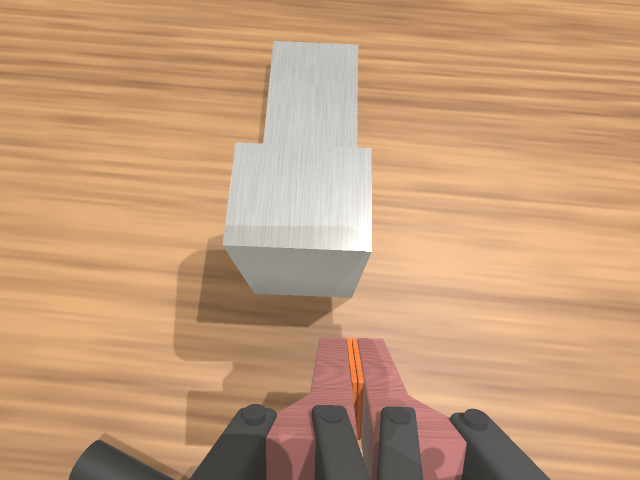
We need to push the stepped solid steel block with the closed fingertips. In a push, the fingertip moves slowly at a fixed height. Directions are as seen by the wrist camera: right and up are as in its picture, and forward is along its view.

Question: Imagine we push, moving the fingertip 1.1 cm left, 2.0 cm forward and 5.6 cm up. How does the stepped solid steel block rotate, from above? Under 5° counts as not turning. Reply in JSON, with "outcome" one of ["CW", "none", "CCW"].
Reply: {"outcome": "none"}
